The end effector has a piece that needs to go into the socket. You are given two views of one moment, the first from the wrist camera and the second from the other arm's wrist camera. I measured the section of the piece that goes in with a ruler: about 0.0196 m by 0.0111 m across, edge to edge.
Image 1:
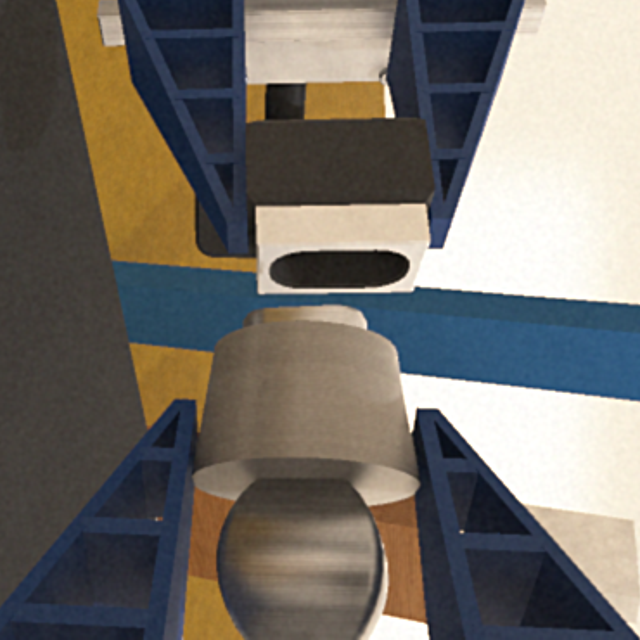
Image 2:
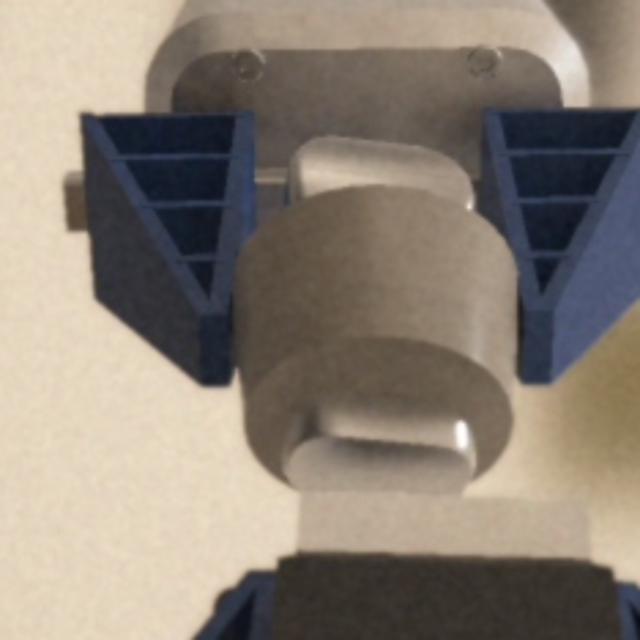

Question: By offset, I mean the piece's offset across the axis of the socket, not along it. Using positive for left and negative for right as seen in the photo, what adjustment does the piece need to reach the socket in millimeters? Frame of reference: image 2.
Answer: -5.9 mm
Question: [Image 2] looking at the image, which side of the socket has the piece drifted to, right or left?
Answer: left
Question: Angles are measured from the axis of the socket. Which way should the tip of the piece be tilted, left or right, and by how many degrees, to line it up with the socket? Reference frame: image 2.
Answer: Left, 3 degrees
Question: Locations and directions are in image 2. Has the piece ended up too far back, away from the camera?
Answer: No
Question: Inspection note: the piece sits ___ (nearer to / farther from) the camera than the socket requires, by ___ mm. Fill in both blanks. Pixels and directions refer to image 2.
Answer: Nearer to, 1.5 mm
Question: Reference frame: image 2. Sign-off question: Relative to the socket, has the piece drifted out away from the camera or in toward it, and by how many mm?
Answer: In toward the camera, 1.5 mm
